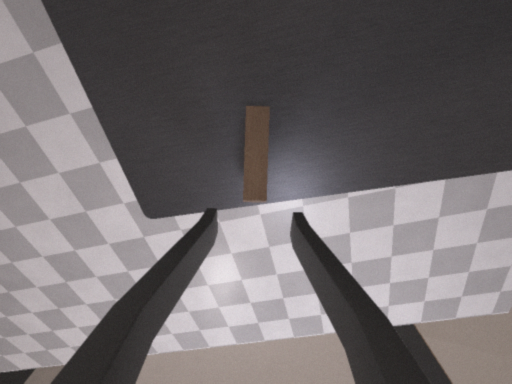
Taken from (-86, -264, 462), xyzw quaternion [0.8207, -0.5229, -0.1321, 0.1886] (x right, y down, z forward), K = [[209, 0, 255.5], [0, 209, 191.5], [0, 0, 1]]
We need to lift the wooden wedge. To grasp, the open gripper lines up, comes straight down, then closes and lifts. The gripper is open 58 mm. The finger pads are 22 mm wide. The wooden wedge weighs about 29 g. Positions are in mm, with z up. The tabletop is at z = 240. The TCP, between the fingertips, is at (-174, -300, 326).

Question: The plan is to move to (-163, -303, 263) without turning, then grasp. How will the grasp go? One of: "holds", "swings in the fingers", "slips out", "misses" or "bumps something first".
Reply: holds

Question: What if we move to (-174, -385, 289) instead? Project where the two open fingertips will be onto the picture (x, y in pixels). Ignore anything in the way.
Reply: (302, 229) and (359, 232)

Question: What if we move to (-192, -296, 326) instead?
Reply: (205, 235) and (276, 238)
